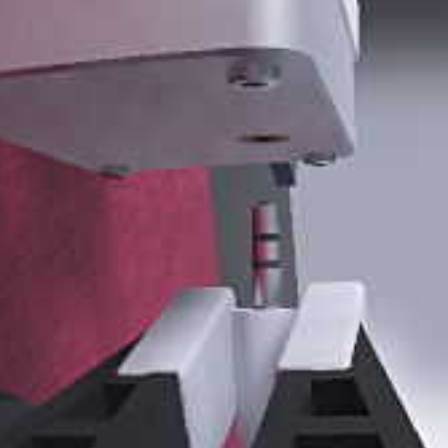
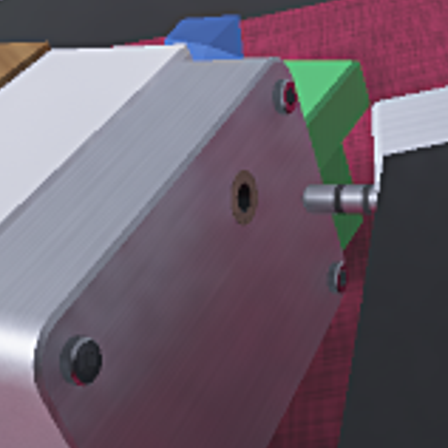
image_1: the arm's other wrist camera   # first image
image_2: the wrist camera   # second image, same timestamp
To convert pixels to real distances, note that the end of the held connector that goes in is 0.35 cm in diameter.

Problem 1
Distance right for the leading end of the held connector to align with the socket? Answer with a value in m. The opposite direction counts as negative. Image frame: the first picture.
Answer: 0.000
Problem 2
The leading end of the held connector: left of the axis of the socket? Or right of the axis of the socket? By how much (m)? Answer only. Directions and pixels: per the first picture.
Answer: 0.000 m
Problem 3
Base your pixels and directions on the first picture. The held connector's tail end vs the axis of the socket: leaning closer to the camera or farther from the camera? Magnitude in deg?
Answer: 0°
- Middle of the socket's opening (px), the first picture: x=263, y=139
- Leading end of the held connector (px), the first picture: x=264, y=202
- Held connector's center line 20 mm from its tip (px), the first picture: x=269, y=355
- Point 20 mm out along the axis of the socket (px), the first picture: x=267, y=290
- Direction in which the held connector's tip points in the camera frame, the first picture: [-0.04, -1.00, 0.00]
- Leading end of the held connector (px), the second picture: x=306, y=199
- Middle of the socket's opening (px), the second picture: x=244, y=197
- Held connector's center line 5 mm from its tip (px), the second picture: x=345, y=199
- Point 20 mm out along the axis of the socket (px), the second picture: x=397, y=198
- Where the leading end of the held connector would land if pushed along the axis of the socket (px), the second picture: x=244, y=197
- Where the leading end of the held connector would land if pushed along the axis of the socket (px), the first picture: x=263, y=139
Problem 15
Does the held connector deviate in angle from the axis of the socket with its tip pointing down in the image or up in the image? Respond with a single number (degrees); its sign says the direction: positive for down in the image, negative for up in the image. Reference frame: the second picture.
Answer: 0
